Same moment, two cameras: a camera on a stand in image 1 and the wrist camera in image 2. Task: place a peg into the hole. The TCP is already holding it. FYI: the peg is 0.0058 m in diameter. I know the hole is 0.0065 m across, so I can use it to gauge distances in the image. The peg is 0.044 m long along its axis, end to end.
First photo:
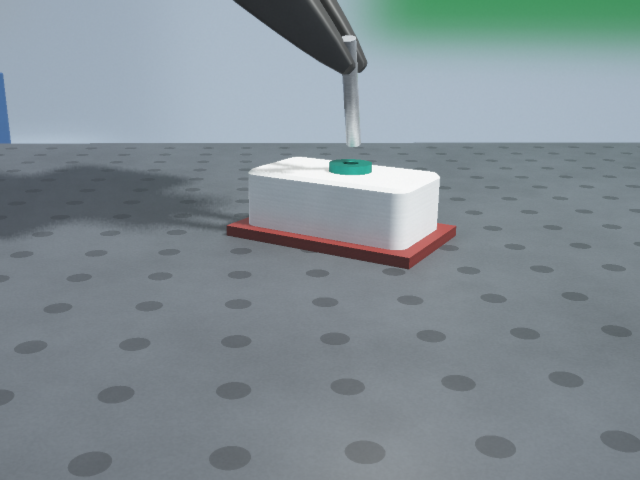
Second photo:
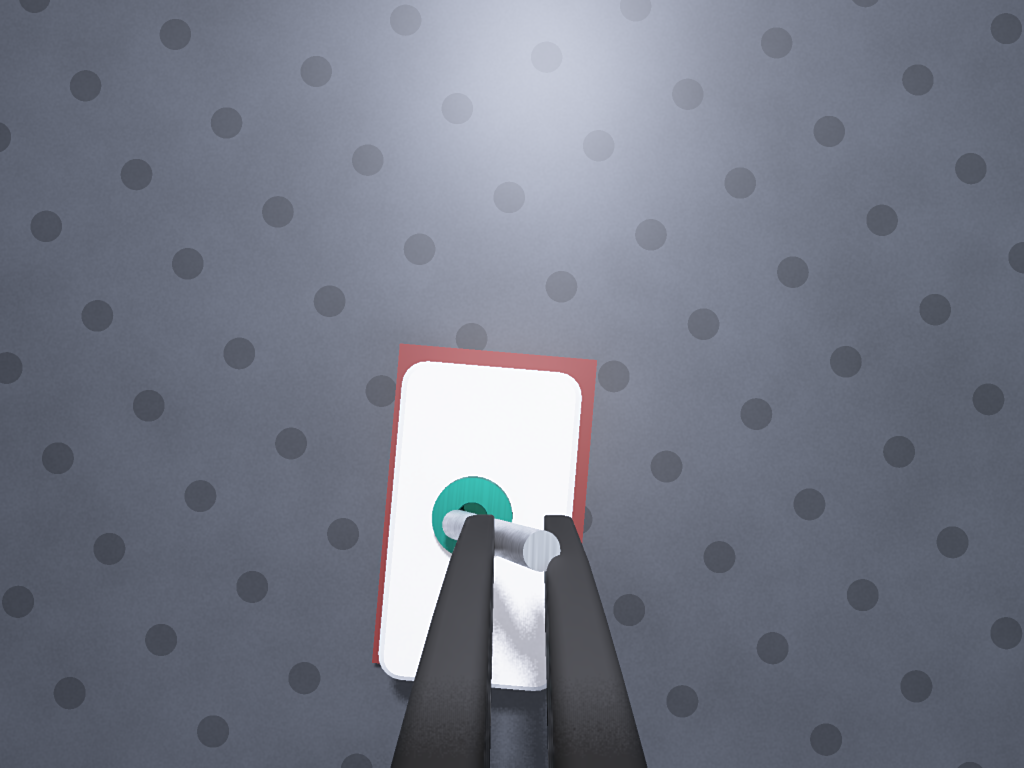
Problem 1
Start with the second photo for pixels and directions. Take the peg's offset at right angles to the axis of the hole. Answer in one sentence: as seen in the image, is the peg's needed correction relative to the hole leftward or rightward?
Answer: Its needed correction is rightward.

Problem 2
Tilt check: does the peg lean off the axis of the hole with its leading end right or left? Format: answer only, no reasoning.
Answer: left

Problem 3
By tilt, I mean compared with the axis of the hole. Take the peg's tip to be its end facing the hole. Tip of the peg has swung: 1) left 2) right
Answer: 1

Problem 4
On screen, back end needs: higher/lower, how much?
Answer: Lower, 4.2°

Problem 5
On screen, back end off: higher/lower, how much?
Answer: Higher, 4.2°
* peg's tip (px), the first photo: (353, 143)
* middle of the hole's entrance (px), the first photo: (350, 162)
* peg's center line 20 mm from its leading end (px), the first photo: (351, 98)
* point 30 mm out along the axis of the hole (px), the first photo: (352, 86)
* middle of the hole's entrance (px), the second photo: (471, 518)
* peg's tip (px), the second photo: (456, 524)
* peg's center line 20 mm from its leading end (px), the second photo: (488, 534)
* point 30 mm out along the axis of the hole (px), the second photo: (460, 547)
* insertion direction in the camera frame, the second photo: [0.00, 0.02, 1.00]
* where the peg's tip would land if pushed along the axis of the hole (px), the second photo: (459, 518)
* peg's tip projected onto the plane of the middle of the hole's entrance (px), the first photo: (353, 161)
